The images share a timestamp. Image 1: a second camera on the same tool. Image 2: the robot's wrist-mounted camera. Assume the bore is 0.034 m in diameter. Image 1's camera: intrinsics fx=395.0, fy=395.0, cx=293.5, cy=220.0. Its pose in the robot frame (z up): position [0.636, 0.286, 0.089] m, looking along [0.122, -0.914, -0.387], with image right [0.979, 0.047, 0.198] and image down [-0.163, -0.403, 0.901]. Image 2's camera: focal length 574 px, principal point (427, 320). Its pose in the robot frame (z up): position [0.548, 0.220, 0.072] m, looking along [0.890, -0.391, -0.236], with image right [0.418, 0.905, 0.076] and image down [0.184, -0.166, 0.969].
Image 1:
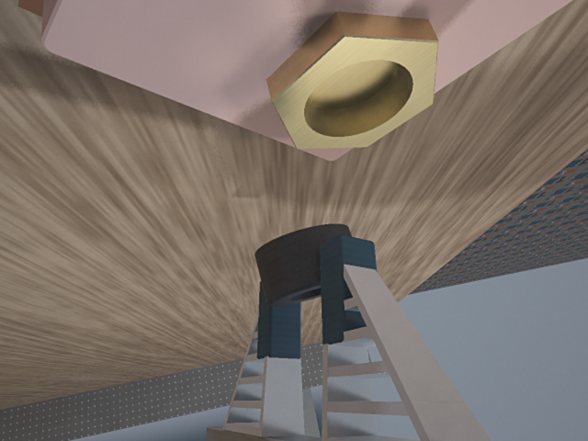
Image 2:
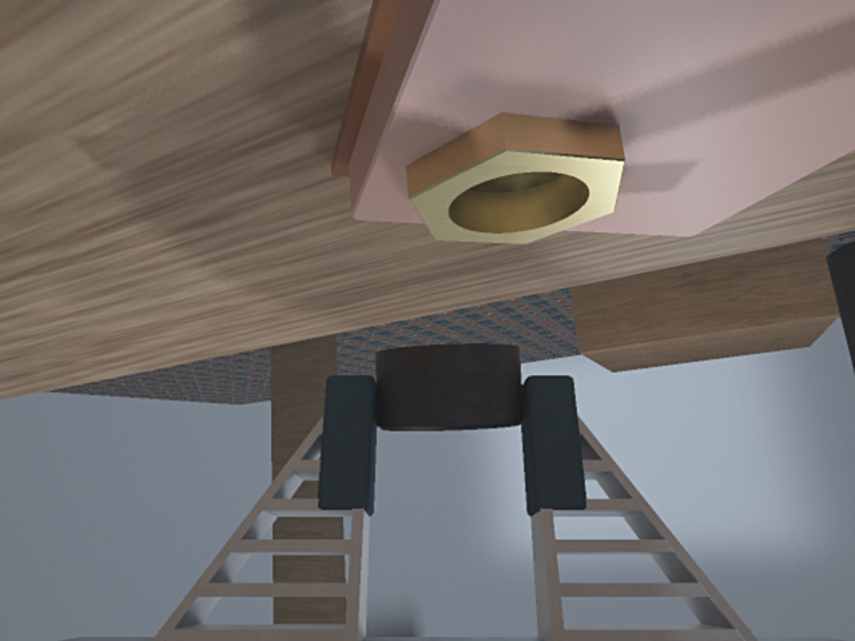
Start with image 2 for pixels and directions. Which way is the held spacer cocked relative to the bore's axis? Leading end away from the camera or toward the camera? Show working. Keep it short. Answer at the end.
Leading end at (447, 350)
10 mm back along its center line: (449, 402)
If it were straight, that would be at (451, 401)
The difference has a component of 0.6 px away from the camera
At about 0.66 px/mm, that's 0.6 / 0.66 = 0.9 mm
Its tail end leans asin(0.9 / 10) = 5° that way, so its leading end points toward the camera
Final answer: toward

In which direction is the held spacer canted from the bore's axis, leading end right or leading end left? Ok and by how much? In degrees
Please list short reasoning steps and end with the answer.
Leading end at (447, 350)
10 mm back along its center line: (449, 402)
If it were straight, that would be at (451, 401)
The difference has a component of 2.7 px left
At about 5.15 px/mm, that's 2.7 / 5.15 = 0.5 mm
Its tail end leans asin(0.5 / 10) = 3° that way, so its leading end points right
Final answer: 3 degrees right

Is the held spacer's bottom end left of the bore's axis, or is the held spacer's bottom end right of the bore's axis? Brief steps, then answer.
Leading end at (447, 350), bore at (517, 206)
Gap along the axis ≈ 37.6 mm
Pushed straight in, it lands at (432, 177)
Its miss has a component of 81.5 px left
Scale that way ≈ 4.42 px/mm
Offset = 81.5 / 4.42 = 18.4 mm
Final answer: left

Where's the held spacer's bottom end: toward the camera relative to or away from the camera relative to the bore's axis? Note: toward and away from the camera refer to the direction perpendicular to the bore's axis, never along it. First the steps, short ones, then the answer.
Image 2: leading end at (447, 350), bore at (517, 206)
Image 1: leading end at (302, 243), bore at (358, 103)
Let g be the gap along the axis, d the offset away from image 2's camera, and s the offset to the right in image 2
s ≈ -18.4 mm
In image 2 it looks 25.7 mm out along the axis: 0.91 g + 0.4 d + 0.03 s = 25.7
In image 1 it looks -27.3 mm across the axis (right is positive): 0.77 d + 0.64 s = -27.3
Solving: g = 37.7 mm, d = -20.2 mm
Final answer: toward
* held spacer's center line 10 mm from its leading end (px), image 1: (311, 276)
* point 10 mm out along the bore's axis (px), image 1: (366, 129)
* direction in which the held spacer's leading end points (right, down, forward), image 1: [-0.27, -0.91, 0.30]
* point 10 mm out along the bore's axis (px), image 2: (522, 244)
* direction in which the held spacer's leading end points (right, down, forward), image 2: [-0.04, -0.99, 0.14]
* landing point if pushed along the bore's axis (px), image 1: (278, 136)
